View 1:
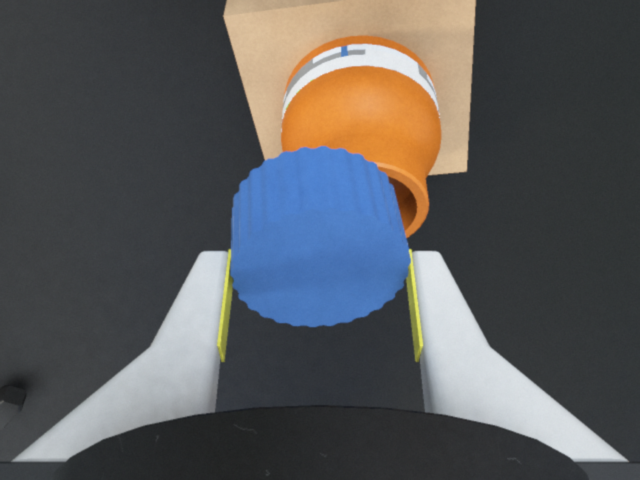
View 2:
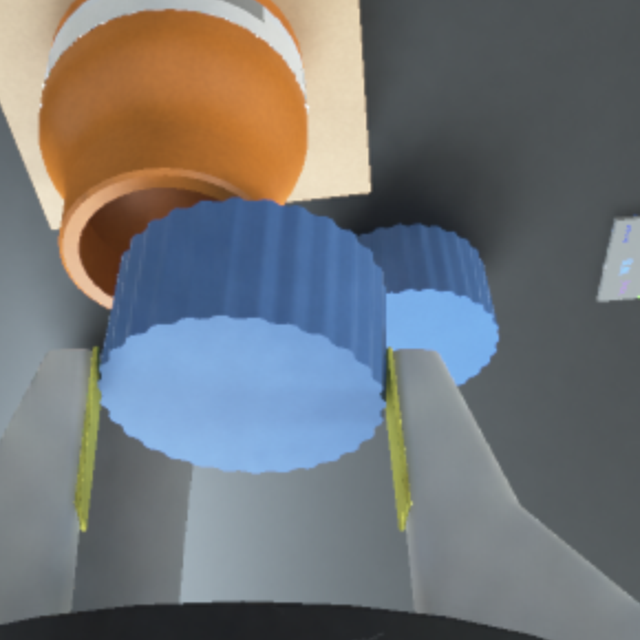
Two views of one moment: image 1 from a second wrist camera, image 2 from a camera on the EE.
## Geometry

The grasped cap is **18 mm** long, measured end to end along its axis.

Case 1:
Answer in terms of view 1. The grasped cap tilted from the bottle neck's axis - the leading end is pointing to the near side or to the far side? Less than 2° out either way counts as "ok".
far side
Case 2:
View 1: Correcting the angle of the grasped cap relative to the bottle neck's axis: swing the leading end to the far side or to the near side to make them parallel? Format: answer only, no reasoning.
near side
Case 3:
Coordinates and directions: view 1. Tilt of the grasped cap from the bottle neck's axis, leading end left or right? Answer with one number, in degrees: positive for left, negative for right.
6
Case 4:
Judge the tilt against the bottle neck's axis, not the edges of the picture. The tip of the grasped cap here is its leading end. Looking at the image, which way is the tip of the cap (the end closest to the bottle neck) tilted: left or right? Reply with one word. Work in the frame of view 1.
left
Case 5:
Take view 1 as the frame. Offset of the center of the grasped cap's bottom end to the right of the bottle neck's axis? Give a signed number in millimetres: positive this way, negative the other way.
-11.1
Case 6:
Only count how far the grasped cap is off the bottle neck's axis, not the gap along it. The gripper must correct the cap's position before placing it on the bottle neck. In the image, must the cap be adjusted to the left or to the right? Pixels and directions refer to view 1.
To the right
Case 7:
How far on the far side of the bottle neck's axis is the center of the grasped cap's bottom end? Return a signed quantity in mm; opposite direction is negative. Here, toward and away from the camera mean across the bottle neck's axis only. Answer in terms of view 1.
-3.9
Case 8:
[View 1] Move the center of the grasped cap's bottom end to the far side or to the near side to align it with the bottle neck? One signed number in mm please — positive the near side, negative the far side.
-3.9
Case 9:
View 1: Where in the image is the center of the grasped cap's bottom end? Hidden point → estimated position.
[314, 211]
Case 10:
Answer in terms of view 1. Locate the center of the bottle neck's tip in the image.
[363, 211]
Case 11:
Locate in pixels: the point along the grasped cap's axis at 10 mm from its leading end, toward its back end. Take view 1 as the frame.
[318, 244]
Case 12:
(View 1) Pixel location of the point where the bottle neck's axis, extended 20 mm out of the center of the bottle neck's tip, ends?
[366, 281]
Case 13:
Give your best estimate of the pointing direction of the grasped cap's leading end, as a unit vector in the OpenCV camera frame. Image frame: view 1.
[-0.08, -0.72, 0.69]
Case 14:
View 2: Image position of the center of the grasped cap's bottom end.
[251, 291]
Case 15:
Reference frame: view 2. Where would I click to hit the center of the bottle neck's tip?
[168, 254]
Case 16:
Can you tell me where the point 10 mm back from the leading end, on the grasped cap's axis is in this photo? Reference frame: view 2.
[245, 350]
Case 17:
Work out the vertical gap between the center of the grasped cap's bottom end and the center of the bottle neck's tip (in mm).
3.6
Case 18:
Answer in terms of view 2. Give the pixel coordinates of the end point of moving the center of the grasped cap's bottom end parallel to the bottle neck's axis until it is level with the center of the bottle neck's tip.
[251, 272]
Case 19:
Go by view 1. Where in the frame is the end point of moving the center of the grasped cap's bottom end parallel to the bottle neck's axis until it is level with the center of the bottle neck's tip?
[314, 200]
